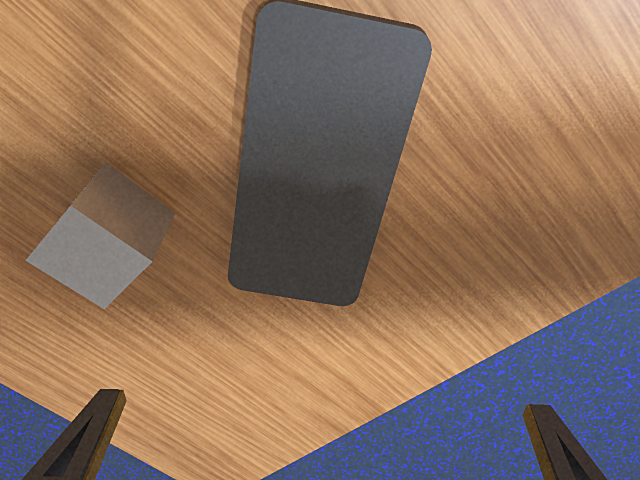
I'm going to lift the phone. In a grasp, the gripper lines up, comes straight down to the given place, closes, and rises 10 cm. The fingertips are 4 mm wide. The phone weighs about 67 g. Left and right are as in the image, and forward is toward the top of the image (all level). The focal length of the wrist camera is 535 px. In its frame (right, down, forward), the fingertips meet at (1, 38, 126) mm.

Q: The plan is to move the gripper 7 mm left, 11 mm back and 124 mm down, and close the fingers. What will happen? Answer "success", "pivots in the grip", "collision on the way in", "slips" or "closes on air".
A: closes on air

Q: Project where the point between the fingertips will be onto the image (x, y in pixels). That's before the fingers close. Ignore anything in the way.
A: (314, 186)

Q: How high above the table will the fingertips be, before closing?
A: 17 mm
